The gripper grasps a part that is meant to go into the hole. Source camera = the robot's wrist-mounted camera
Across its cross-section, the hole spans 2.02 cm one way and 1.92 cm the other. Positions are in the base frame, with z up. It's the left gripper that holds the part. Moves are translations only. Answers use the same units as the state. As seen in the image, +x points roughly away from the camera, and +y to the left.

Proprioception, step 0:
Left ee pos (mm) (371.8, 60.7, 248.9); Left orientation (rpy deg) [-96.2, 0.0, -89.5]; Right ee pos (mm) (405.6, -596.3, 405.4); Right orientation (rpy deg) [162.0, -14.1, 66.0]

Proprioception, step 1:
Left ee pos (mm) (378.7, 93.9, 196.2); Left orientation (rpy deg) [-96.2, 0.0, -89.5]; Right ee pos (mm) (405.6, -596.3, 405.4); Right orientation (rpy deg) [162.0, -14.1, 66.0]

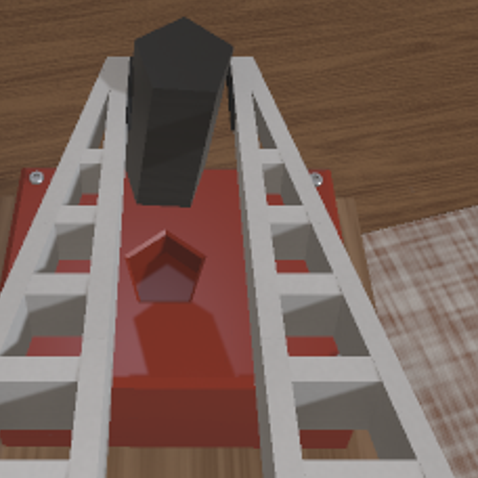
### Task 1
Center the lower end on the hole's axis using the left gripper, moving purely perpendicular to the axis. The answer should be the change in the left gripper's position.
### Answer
(-1.3, 0.0, 0.0)
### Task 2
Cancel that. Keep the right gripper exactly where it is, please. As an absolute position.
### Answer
(405.6, -596.3, 405.4)
